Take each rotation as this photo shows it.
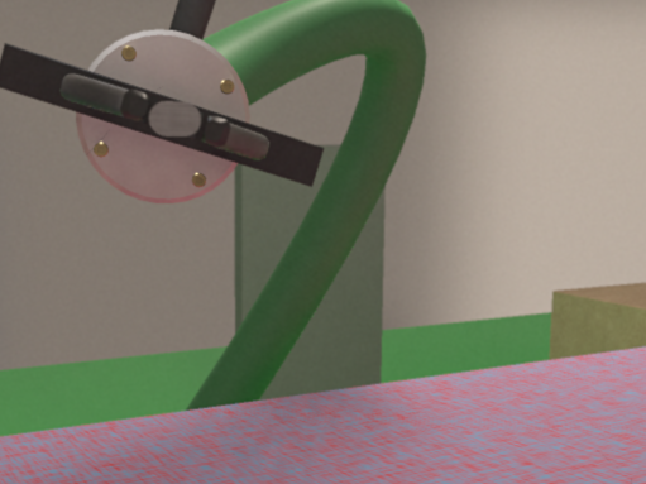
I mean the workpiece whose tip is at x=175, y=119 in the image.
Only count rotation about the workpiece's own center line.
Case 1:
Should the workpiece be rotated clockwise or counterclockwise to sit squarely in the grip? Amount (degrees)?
17° clockwise
